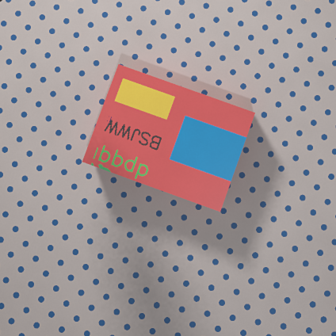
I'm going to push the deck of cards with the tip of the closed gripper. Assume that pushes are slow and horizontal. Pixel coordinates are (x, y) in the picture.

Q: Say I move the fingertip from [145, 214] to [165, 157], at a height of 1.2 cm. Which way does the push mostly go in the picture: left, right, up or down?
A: up

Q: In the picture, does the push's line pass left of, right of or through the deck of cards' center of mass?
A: Through it

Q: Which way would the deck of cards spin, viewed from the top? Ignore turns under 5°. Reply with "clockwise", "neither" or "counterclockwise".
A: neither
